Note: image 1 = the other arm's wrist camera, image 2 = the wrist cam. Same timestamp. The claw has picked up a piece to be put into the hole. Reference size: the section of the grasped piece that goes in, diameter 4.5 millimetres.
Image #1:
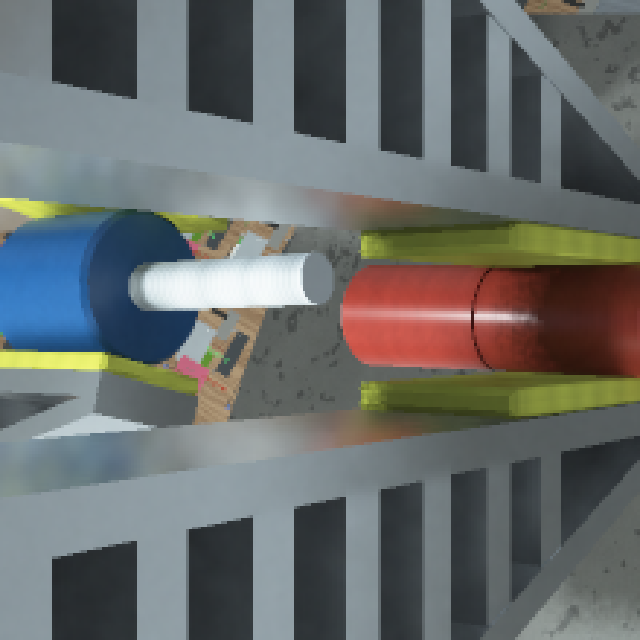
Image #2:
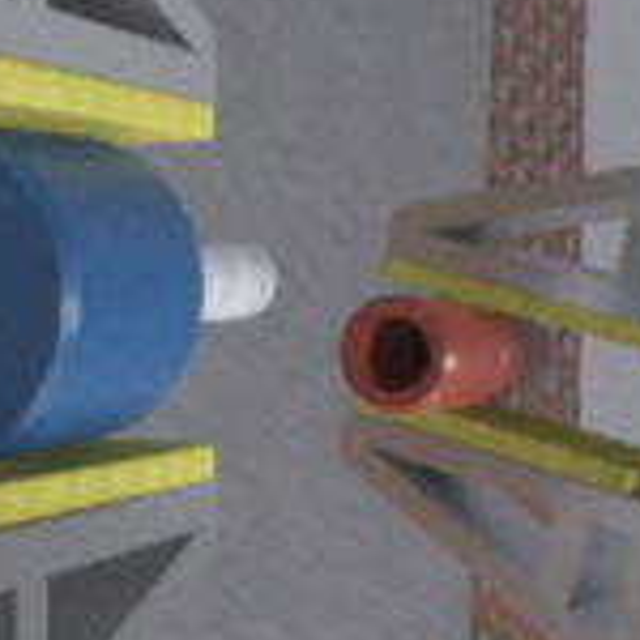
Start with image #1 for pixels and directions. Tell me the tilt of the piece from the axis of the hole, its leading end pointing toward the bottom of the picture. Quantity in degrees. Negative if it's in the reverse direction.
-3

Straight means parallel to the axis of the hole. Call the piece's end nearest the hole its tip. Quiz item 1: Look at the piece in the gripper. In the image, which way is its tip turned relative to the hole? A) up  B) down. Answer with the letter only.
A

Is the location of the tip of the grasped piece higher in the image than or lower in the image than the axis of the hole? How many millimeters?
Higher, 2.8 mm

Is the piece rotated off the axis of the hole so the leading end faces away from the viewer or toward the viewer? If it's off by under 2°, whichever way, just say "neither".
neither

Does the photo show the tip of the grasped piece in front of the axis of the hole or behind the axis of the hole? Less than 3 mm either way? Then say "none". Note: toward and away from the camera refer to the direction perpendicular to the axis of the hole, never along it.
Behind
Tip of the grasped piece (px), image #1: [317, 278]
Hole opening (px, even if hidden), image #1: [369, 314]
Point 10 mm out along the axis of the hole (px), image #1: [267, 311]
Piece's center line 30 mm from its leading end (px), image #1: [70, 291]
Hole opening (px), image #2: [393, 354]
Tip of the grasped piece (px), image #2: [239, 278]
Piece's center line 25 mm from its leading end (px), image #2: [14, 290]
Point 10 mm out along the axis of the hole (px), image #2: [335, 356]
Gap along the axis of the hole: 10.5 mm
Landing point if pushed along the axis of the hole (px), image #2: [306, 283]
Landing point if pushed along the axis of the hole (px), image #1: [419, 279]
